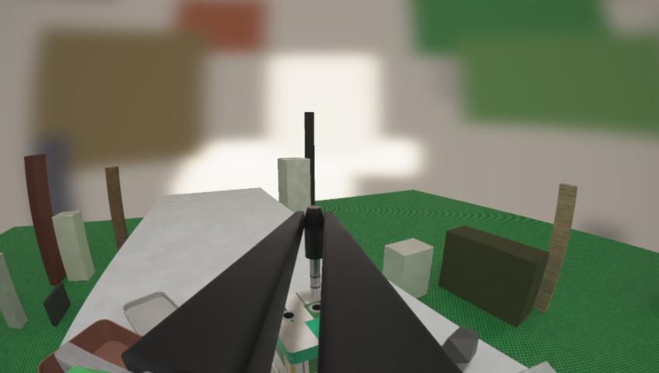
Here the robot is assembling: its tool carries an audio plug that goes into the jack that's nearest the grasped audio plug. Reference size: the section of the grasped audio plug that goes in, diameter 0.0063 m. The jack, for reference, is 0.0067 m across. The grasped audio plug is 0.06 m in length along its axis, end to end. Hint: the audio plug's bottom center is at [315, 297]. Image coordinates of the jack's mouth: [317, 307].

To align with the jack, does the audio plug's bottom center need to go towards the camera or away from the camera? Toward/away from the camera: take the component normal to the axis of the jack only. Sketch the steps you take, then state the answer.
Bottom at [315, 297], jack at [317, 307]
Gap along the axis ≈ 6.0 mm
Pushed straight in, it lands at [315, 305]
Its miss has a component of 2.3 px away from the camera
Scale that way ≈ 0.88 px/mm
Offset = 2.3 / 0.88 = 2.6 mm
=> Towards
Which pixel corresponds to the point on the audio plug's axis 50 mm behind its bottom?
[314, 223]
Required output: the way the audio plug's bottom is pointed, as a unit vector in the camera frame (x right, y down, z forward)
[0.00, 0.99, 0.17]
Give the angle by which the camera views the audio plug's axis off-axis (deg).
56°
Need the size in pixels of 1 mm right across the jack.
1.6
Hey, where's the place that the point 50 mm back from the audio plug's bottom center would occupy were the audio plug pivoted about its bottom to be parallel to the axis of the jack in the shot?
[313, 223]
